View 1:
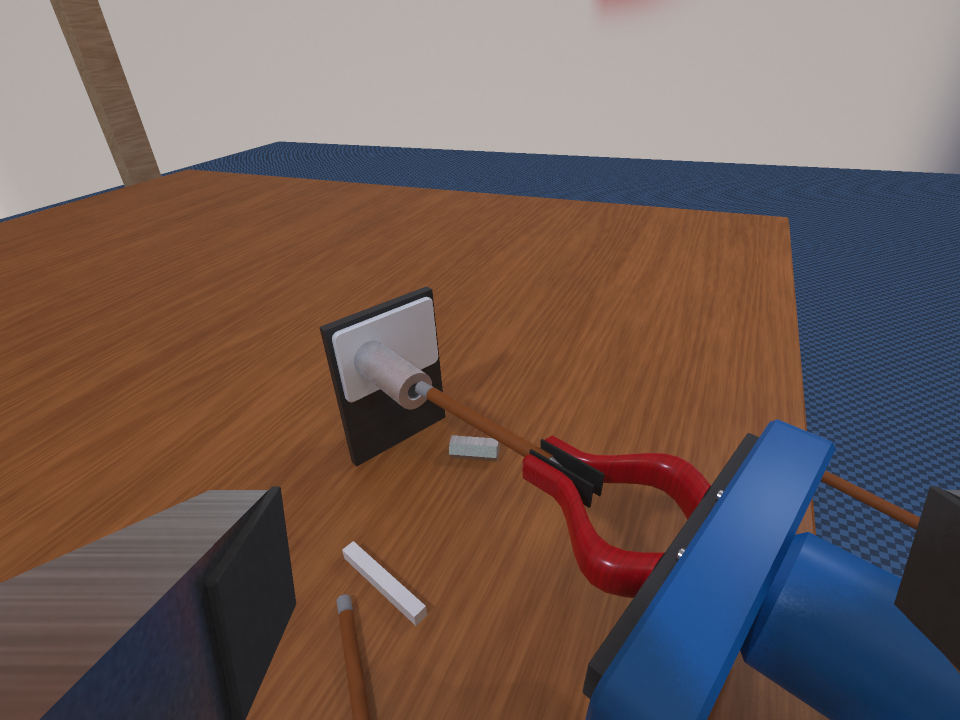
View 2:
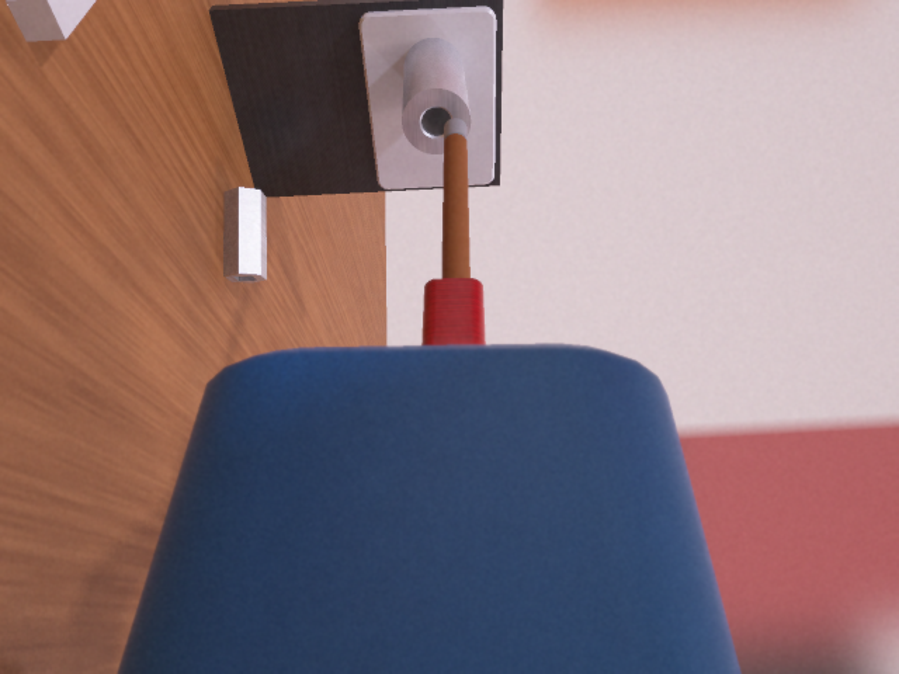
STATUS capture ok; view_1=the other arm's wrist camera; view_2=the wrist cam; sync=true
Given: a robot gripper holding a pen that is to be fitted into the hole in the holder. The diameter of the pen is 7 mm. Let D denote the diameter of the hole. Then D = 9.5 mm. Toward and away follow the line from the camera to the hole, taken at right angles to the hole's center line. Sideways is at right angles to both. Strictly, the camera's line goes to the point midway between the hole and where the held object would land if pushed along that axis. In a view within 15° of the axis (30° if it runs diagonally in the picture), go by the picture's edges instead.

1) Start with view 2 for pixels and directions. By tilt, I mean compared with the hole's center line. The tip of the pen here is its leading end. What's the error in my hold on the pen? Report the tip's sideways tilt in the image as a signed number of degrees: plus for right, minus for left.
3°
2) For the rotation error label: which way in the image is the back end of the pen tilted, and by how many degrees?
Left, 3°
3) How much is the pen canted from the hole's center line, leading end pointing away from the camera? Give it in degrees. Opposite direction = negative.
-8
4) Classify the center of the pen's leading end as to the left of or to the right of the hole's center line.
Right
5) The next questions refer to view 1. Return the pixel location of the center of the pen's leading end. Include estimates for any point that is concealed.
[418, 386]
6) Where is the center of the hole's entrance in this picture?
[415, 391]
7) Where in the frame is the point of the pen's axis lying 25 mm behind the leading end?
[452, 406]
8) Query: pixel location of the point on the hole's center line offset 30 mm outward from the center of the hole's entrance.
[449, 416]
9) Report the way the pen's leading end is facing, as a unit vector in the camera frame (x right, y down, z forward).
[-0.75, -0.37, 0.55]
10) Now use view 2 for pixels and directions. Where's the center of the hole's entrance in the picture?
[436, 122]
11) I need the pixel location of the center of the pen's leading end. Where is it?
[455, 126]
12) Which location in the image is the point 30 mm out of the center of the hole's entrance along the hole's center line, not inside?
[439, 167]
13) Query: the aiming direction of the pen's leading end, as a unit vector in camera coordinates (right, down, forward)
[0.00, -0.75, 0.66]
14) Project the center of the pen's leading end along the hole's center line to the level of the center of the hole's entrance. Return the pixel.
[454, 120]
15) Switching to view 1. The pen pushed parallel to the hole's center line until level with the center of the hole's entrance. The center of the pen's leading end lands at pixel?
[414, 382]
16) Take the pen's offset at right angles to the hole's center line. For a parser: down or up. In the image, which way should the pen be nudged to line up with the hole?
down
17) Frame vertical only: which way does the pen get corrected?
Toward the bottom
